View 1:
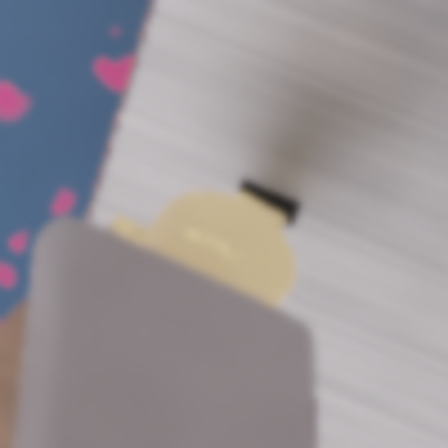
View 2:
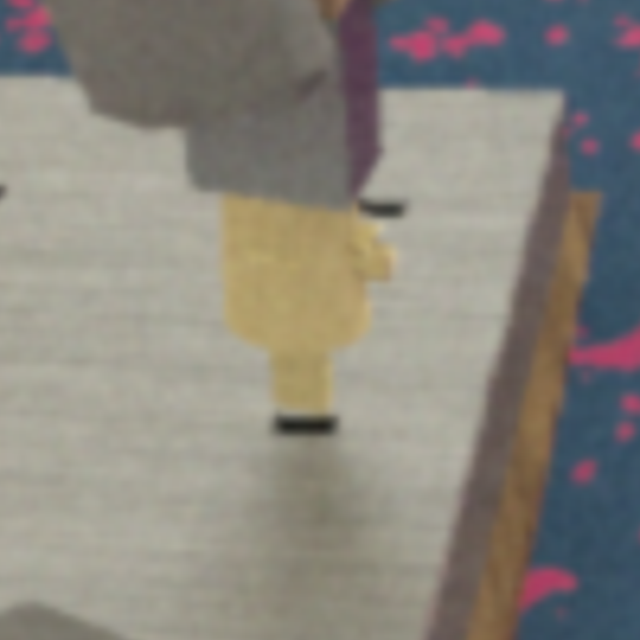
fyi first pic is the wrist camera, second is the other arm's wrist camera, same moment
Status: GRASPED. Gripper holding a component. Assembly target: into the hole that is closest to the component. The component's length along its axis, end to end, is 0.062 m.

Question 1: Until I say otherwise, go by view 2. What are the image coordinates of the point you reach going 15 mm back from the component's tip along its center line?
[289, 210]

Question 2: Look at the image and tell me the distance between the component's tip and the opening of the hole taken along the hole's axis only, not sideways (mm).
1.6

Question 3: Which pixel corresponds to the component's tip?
[304, 403]

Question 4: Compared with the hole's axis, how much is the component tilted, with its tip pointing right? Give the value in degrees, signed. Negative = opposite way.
-1

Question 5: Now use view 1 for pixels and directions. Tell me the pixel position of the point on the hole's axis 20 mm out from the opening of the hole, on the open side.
[171, 343]

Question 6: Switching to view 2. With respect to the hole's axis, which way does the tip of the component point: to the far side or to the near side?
far side

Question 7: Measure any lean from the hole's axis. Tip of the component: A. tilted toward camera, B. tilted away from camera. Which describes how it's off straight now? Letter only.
B

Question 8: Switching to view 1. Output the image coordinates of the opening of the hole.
[267, 203]

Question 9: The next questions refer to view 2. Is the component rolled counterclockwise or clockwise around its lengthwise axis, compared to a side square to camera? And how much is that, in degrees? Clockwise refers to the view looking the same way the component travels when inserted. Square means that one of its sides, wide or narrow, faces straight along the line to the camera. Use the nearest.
Unclear from this view: probably between 39° clockwise and 7° counterclockwise. I'd look again from closer, or from another side.

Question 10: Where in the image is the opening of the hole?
[304, 425]

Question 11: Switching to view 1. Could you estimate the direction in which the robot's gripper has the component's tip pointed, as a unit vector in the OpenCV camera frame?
[0.35, -0.36, 0.86]

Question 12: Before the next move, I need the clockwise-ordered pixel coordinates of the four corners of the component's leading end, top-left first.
[239, 190], [287, 218], [278, 235], [230, 208]

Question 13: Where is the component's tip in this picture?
[259, 213]

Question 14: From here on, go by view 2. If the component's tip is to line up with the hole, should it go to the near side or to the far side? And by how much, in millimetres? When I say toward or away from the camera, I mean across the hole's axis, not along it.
0.0 mm

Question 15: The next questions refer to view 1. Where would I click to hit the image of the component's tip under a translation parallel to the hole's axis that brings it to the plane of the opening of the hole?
[266, 202]

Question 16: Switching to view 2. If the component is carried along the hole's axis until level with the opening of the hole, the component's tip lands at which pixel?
[306, 425]

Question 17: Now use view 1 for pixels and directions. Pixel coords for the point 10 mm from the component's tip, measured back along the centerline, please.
[210, 268]
